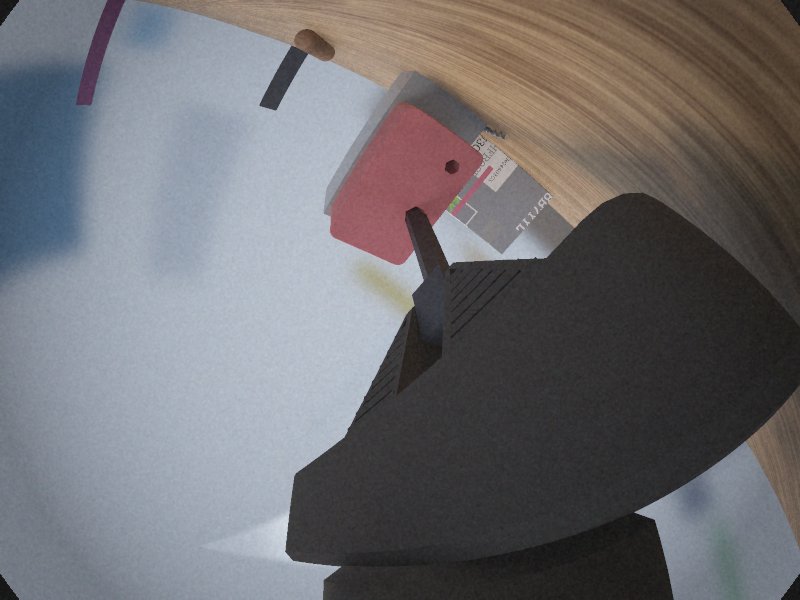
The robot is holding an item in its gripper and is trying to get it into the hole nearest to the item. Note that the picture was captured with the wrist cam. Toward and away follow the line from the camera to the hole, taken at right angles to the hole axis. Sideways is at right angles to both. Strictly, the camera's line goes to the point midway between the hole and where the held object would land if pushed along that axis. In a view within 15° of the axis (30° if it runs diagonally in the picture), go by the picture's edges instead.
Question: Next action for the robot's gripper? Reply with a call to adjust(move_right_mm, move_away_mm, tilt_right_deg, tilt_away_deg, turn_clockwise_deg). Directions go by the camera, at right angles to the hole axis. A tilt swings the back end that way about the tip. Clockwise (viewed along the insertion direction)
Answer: adjust(0.0, 0.0, 2, 1, 0)
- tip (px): (416, 218)
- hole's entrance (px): (414, 216)
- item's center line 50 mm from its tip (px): (440, 283)
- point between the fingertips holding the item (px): (444, 298)
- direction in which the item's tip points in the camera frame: [-0.13, -0.67, 0.73]
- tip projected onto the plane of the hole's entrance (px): (414, 216)
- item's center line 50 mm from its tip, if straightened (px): (444, 282)
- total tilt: 2.0°
